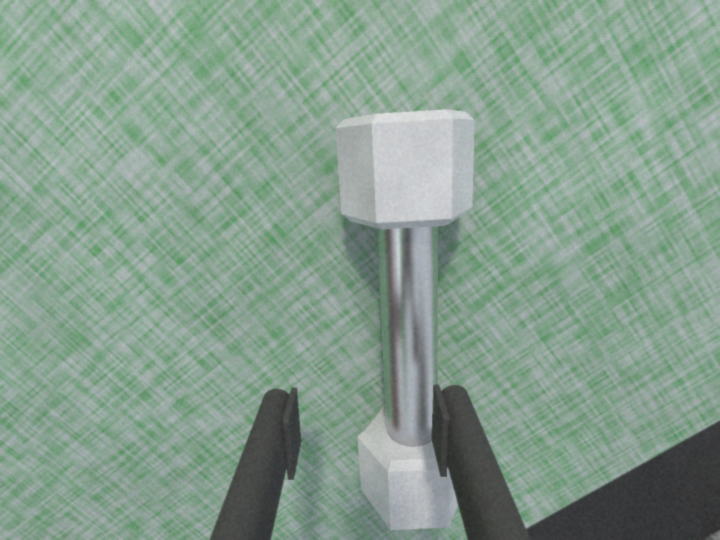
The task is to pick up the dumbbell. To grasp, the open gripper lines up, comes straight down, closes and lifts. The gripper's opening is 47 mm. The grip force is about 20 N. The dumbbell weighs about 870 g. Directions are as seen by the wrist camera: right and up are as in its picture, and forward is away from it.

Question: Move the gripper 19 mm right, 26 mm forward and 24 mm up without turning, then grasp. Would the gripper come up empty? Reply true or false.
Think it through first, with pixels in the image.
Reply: Open fingertips: [354, 336] and [467, 333]
Their height above the table: 29 mm
Way in: clear.
The fingers overlap it by 6 mm from their tips.
They meet a corner or a slope.
That's too steep for friction to hold.
Answer: true

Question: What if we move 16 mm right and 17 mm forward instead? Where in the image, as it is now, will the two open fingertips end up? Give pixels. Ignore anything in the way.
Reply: [346, 399] and [465, 397]

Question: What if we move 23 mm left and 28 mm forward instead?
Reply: [255, 391] and [366, 389]

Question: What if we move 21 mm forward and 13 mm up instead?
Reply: [307, 363] and [422, 361]

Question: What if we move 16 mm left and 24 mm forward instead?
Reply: [270, 394] and [384, 391]

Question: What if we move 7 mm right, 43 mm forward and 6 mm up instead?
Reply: [328, 368] and [430, 366]

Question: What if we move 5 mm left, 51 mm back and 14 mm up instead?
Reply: [244, 434] and [449, 430]

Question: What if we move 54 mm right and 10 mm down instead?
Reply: [452, 443] and [585, 441]
